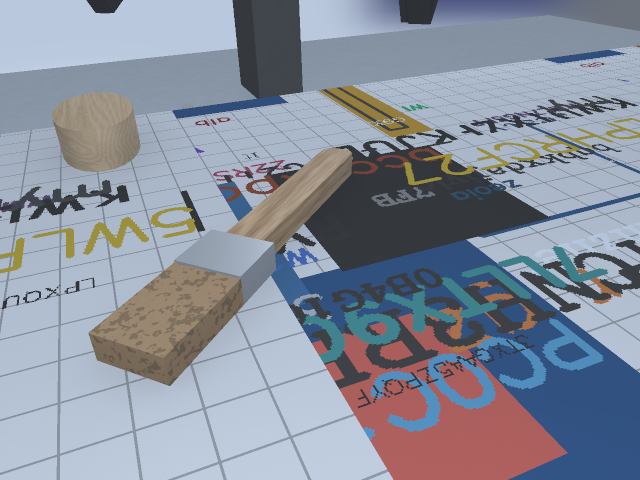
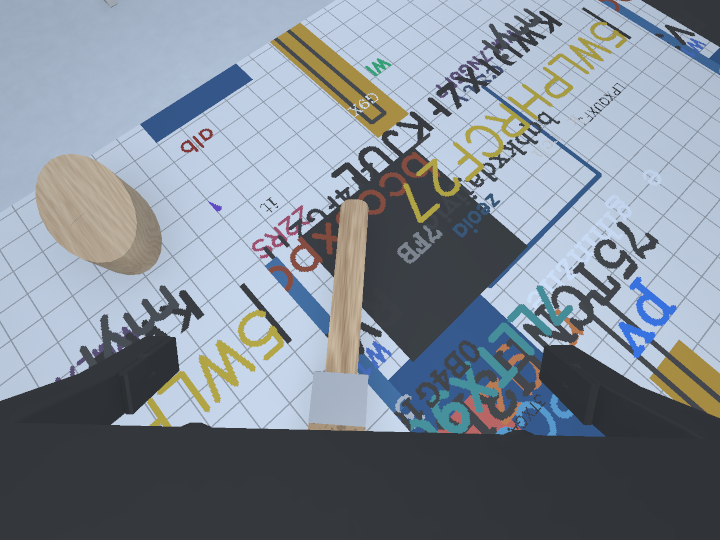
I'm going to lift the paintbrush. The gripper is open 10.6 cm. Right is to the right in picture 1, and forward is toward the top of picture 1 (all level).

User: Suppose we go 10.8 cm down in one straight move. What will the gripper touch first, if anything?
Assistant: The table
